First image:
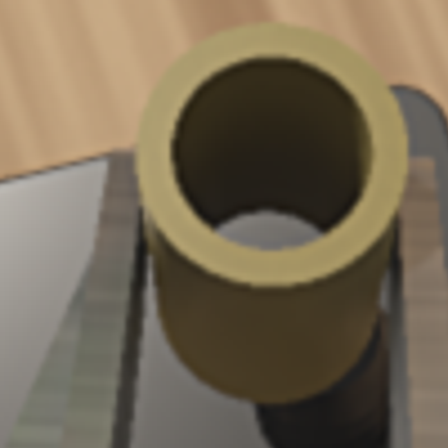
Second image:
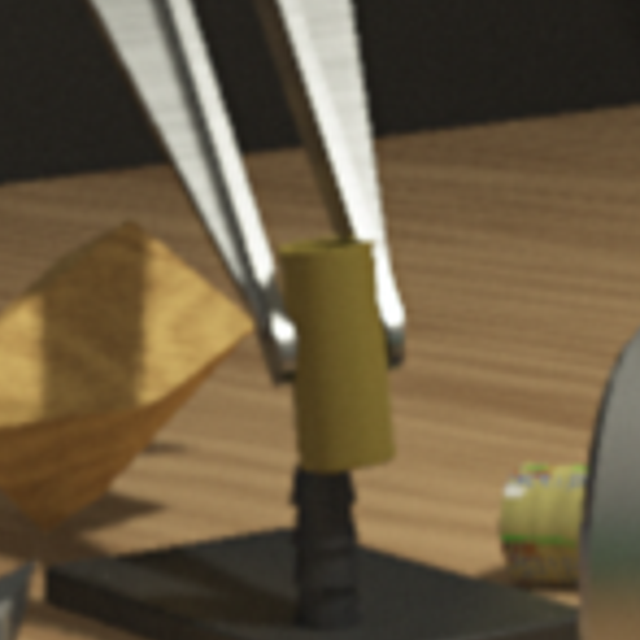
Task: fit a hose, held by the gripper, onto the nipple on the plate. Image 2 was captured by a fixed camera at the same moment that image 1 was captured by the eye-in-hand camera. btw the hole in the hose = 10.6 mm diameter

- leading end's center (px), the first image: x=266, y=293
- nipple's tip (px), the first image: x=317, y=332
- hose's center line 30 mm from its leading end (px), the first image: x=271, y=161
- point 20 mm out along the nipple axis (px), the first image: x=309, y=253
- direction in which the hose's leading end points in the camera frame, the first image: [0.02, 0.36, 0.93]
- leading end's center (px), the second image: x=347, y=461
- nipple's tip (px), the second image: x=321, y=464
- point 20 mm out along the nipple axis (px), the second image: x=315, y=327
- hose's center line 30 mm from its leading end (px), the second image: x=327, y=256
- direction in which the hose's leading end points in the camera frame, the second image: [0.09, 0.99, 0.12]
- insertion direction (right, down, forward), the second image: [0.04, 0.99, 0.10]
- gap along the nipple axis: 0.5 mm
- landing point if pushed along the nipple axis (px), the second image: x=347, y=464
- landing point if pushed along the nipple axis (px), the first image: x=267, y=295

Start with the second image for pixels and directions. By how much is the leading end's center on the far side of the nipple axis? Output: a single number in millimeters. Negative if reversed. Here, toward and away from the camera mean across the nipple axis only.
-1.4

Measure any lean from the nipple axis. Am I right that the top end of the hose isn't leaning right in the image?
Yes

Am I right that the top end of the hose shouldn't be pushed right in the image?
No

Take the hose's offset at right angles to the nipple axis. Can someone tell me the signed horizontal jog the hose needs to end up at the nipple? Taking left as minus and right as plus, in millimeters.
-3.8 mm

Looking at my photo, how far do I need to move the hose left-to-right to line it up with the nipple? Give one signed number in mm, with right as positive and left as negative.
-3.8 mm

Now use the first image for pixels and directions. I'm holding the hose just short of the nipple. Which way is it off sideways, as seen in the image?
Left.

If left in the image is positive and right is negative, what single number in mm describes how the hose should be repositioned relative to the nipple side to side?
-3.2 mm
